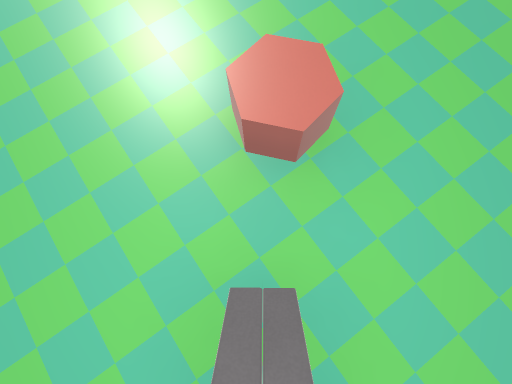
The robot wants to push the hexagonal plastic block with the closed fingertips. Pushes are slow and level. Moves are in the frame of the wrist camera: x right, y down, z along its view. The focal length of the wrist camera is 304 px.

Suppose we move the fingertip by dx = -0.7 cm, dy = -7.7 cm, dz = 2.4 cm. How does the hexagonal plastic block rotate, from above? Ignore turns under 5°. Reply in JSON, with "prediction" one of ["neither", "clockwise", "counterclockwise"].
{"prediction": "clockwise"}

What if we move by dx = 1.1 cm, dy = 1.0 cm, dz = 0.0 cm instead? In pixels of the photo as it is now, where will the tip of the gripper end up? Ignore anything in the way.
(298, 344)
